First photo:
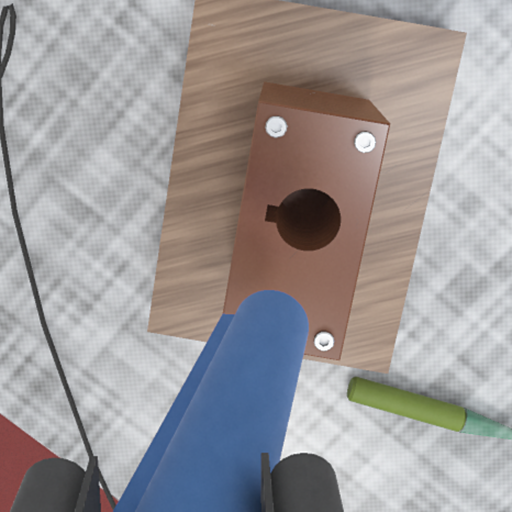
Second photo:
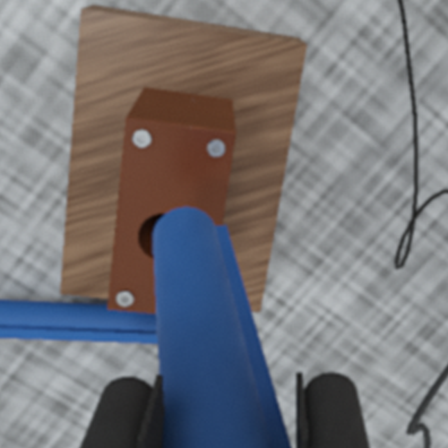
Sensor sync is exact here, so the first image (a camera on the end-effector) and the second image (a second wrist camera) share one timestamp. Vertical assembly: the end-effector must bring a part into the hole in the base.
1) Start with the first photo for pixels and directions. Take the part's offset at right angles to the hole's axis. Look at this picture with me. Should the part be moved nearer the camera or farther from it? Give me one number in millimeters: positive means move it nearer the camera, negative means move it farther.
+14.7 mm

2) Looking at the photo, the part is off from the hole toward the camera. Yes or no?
No

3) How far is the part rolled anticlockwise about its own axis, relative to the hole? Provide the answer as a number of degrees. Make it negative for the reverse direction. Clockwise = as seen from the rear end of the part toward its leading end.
10

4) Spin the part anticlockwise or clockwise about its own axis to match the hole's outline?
clockwise

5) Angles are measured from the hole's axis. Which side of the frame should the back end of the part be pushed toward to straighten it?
Right

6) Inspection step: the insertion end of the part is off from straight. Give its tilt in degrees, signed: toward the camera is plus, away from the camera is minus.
-3°

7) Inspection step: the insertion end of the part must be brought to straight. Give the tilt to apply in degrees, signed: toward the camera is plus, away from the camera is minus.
3°

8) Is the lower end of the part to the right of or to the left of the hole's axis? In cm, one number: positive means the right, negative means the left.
-0.93

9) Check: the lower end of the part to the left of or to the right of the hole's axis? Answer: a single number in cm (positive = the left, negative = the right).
0.93

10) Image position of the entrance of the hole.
(308, 220)

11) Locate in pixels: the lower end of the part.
(271, 324)

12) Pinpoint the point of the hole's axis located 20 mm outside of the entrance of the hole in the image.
(310, 243)

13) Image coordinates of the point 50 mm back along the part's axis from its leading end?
(231, 436)

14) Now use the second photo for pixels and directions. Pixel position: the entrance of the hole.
(164, 237)

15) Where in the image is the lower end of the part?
(184, 235)

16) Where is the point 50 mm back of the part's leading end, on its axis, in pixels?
(201, 349)

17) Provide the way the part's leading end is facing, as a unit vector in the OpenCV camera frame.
[-0.21, -0.33, 0.92]

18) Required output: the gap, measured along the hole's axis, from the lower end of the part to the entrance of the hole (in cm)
3.30 cm

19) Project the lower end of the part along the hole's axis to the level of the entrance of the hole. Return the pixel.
(189, 192)

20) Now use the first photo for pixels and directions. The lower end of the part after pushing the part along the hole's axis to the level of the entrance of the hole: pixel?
(273, 274)

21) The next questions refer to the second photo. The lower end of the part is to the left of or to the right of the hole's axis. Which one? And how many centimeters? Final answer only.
right, 0.57 cm
